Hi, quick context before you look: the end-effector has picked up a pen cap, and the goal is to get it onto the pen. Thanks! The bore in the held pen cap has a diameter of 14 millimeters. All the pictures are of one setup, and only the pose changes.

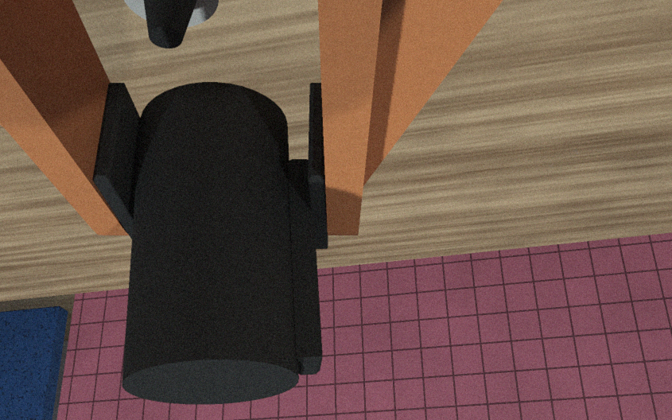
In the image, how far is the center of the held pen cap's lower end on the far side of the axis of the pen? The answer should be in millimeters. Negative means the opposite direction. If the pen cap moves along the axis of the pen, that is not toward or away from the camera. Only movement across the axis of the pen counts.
-1.7

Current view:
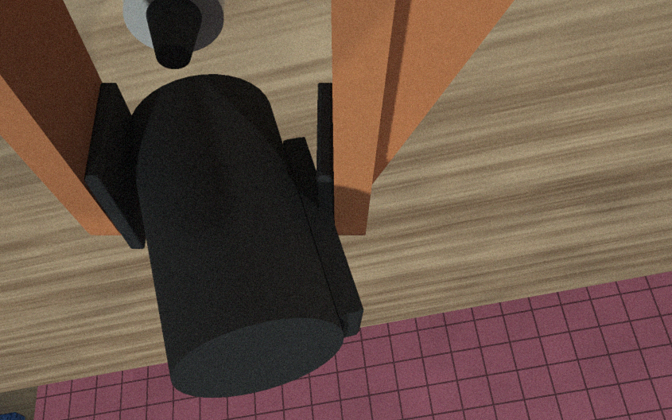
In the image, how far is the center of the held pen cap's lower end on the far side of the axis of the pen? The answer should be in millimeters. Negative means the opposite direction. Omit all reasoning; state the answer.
2.1

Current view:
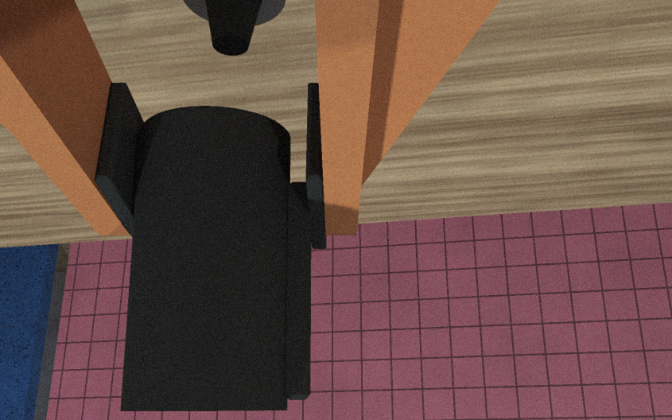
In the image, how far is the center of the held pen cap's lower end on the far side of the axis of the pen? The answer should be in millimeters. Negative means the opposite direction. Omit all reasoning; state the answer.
3.1

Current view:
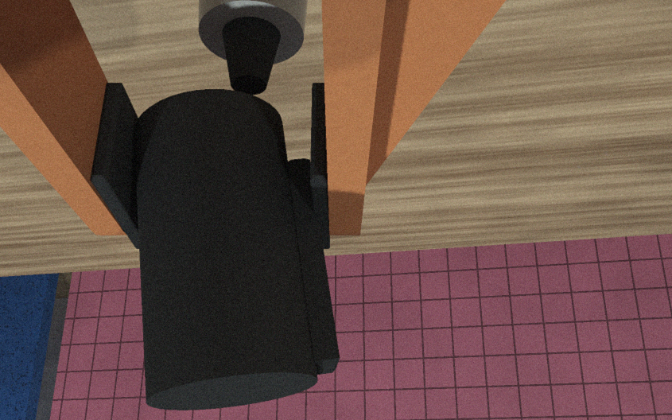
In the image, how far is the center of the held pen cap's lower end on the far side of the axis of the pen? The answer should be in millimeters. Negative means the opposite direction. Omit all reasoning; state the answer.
3.3

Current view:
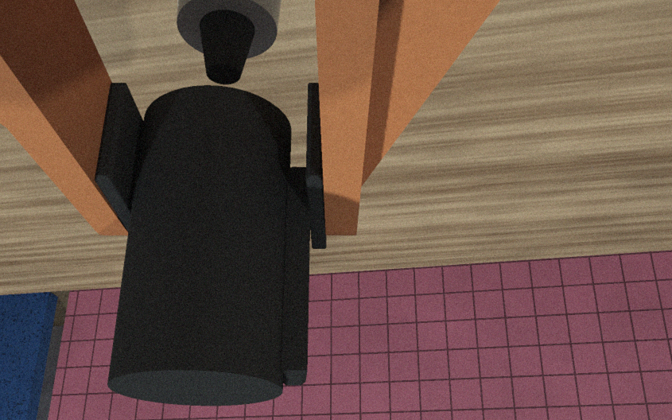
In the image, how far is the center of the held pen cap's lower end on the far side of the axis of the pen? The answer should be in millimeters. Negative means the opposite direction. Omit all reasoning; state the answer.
0.0

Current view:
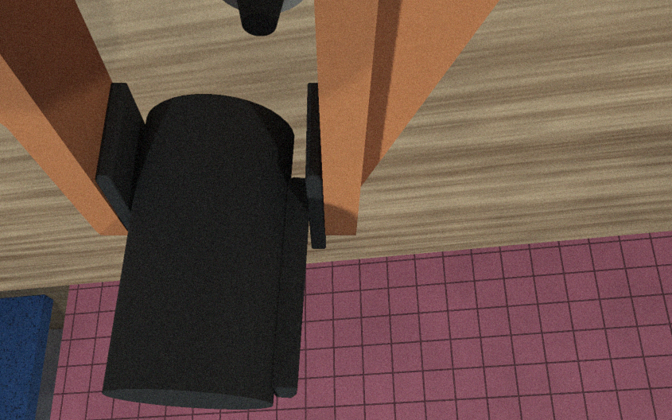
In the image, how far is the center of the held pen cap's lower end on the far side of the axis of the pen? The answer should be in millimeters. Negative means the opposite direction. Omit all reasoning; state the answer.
3.7
